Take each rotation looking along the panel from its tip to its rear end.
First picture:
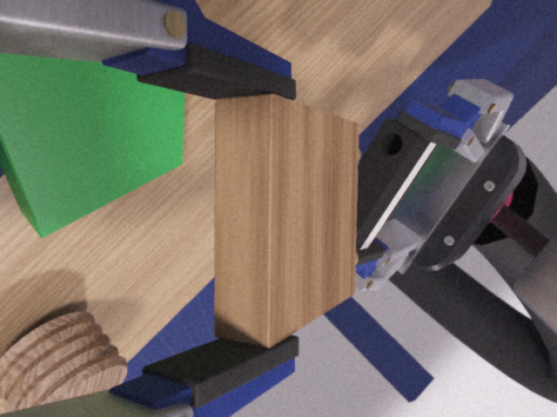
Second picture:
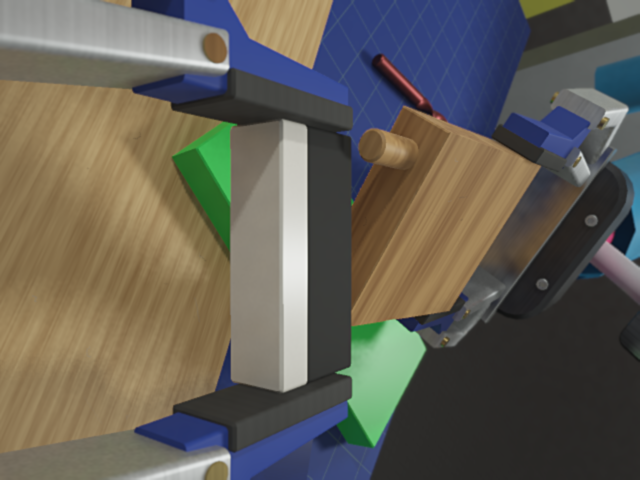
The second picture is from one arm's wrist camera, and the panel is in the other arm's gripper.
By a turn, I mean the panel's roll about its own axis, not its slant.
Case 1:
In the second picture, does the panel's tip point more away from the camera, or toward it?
toward
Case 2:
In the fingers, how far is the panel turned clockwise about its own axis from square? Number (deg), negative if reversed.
-2
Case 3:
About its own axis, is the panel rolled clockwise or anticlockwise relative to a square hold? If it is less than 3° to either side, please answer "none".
none
